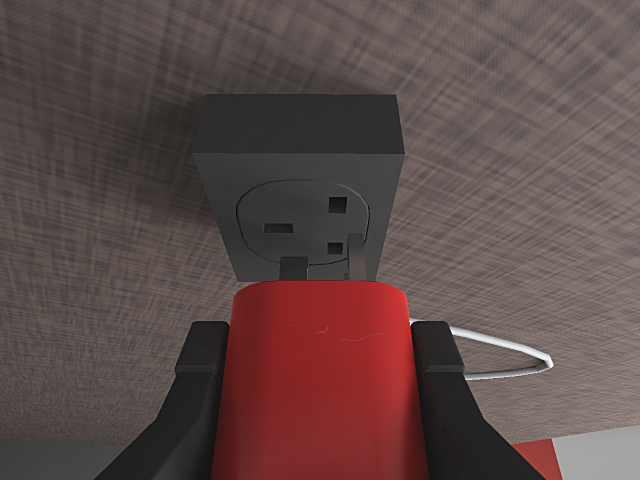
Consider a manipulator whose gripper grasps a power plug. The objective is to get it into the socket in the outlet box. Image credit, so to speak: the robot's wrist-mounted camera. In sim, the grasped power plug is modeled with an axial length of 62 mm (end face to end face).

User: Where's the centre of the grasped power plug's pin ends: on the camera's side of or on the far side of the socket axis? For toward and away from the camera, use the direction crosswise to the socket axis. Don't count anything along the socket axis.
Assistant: Far side

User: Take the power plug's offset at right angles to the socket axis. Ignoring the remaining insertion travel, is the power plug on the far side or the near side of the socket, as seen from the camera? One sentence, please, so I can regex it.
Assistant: It is on the far side.

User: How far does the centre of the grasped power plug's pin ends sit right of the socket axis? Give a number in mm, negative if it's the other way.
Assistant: 5.0

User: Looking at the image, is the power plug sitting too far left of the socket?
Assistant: No

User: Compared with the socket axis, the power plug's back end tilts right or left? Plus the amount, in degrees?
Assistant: 0 degrees

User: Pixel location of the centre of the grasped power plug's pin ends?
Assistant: (319, 259)

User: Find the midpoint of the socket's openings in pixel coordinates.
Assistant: (303, 228)

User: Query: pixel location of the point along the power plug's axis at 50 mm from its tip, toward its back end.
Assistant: (319, 446)

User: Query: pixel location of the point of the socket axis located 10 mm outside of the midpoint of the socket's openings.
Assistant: (302, 258)

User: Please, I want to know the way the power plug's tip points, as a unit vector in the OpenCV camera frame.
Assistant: [0.00, -0.84, 0.55]

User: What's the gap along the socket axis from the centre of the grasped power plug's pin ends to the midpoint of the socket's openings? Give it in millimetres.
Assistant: 6.6 mm

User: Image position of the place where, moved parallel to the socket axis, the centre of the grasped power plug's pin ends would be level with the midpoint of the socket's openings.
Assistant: (320, 240)

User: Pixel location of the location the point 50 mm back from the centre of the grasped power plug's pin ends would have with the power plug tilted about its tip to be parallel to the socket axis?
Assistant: (318, 446)

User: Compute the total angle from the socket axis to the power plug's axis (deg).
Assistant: 0 degrees
